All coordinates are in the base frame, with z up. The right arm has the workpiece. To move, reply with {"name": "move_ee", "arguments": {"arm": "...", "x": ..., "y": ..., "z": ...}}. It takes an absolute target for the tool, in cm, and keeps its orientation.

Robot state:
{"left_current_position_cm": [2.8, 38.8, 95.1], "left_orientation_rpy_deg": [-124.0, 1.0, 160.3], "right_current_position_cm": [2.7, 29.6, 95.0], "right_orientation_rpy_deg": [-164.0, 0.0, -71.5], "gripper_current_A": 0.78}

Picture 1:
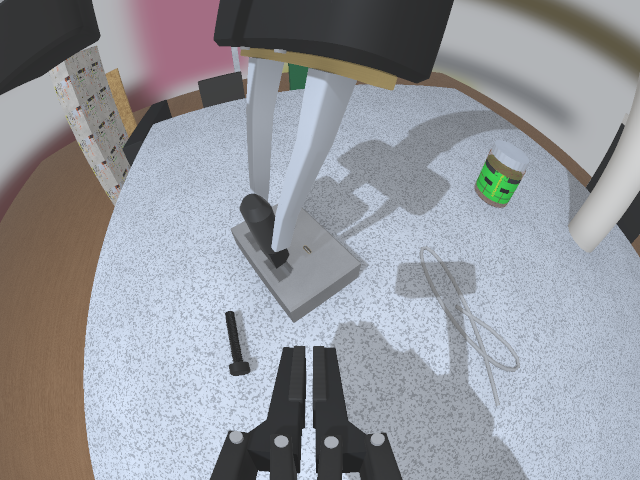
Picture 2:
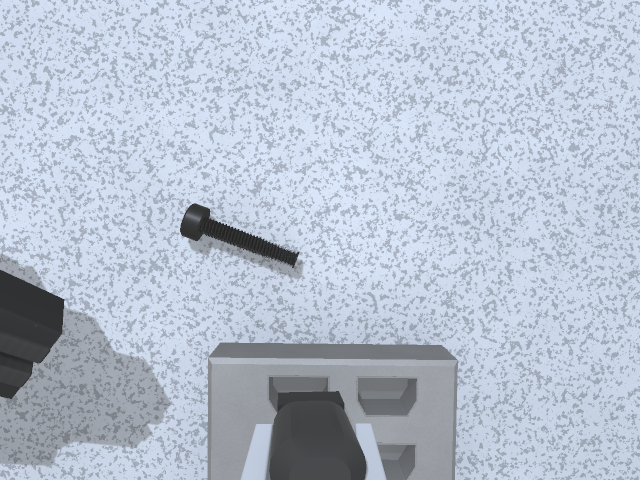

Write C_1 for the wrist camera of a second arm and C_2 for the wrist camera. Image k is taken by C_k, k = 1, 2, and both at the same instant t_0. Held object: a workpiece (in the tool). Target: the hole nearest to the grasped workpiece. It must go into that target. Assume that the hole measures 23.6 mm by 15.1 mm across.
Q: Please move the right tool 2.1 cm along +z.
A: {"name": "move_ee", "arguments": {"arm": "right", "x": 2.7, "y": 29.6, "z": 97.1}}
